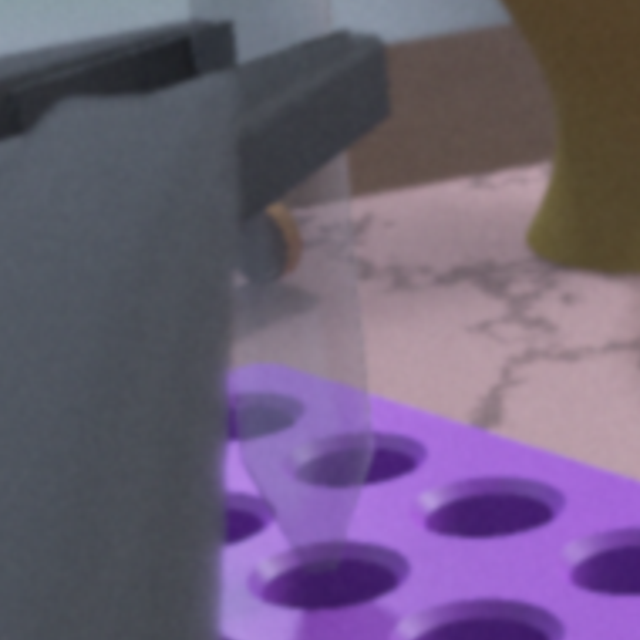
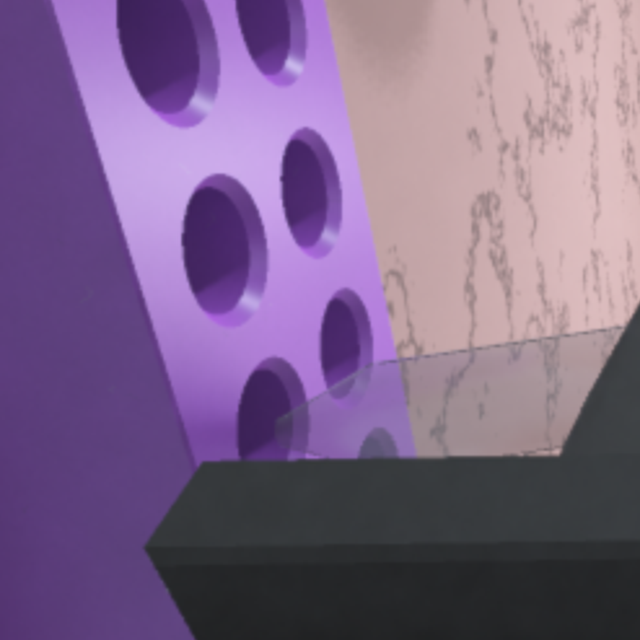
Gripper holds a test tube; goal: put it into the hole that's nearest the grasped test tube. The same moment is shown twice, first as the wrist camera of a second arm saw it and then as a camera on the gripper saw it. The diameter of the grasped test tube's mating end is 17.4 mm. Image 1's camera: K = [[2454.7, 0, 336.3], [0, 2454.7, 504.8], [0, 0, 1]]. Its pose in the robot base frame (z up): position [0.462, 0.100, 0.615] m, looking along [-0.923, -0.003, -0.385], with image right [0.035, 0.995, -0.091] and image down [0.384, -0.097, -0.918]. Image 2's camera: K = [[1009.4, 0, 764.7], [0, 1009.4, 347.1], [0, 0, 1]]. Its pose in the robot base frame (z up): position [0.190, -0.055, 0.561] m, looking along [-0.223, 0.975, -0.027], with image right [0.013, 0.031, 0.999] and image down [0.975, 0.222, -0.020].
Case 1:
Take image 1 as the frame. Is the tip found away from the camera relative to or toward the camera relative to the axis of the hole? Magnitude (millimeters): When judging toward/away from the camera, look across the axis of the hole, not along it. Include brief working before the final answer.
Image 1: tip at (319, 567), hole at (328, 574)
Image 2: tip at (281, 433), hole at (275, 427)
Let g be the gap along the axis, d the offset away from image 1's camera, and s the offset to the right in image 1
s ≈ -1.1 mm
In image 1 it looks 1.0 mm out along the axis: 0.91 g + 0.41 d = 1.0
In image 2 it looks 0.9 mm across the axis (down is positive): -0.99 d + 0.14 s = 0.9
Solving: g = 1.6 mm, d = -1.1 mm
So: toward, 1.1 mm

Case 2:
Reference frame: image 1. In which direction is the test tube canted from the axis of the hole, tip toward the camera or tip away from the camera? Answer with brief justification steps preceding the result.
If it were straight, the test tube would be seen about 66° from end-on
It's seen about 73° from end-on
Its tail end leans 73 - 66 = 7° away from the camera, so its tip points toward the camera
So: toward
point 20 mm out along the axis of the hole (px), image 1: (314, 433)
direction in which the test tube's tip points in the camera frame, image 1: [0.10, 0.96, 0.26]
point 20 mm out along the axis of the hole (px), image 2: (403, 425)
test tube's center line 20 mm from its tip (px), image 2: (410, 414)
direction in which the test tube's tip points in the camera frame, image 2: [-0.99, 0.15, 0.00]
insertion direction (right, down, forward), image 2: [-1.00, 0.02, 0.03]
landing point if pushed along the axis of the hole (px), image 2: (271, 433)
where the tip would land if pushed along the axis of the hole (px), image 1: (320, 578)
